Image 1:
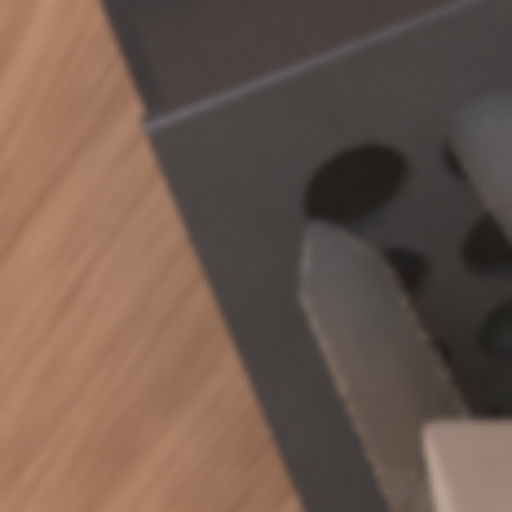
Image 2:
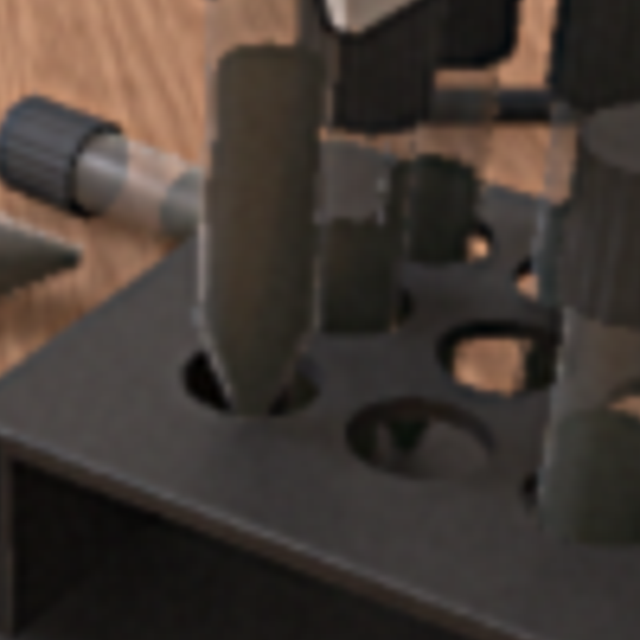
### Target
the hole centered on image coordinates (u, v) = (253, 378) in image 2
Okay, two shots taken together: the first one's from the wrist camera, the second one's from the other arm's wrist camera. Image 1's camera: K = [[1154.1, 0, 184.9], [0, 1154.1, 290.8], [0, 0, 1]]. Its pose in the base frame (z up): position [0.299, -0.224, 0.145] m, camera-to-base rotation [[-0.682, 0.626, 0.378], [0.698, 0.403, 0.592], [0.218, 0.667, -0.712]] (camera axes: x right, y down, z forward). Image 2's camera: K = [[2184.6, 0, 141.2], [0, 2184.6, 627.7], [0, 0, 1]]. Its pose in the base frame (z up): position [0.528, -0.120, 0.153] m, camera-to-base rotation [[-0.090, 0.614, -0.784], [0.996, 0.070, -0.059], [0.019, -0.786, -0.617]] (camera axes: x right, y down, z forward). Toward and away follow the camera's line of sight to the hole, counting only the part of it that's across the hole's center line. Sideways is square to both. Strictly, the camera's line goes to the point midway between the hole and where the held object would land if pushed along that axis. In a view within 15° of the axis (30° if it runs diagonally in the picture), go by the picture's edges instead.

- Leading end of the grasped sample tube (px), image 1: (318, 228)
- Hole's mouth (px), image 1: (358, 191)
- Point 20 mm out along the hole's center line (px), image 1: (412, 292)
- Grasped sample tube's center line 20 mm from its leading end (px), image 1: (367, 331)
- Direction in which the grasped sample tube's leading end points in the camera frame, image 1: [-0.22, -0.67, 0.71]
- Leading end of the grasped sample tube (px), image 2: (250, 415)
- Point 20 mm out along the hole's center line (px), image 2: (263, 204)
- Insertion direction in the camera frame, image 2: [-0.02, 0.79, 0.62]
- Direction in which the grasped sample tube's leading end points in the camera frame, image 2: [-0.02, 0.79, 0.62]
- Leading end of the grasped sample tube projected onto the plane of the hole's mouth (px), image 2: (250, 416)
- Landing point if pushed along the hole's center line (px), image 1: (317, 227)
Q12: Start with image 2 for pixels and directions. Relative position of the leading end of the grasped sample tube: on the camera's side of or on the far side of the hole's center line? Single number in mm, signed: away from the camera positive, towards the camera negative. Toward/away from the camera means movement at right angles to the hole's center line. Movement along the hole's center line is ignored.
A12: -7
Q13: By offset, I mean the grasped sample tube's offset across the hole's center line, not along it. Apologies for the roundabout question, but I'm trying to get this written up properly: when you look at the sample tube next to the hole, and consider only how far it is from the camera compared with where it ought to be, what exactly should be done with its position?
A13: Move it farther from the camera
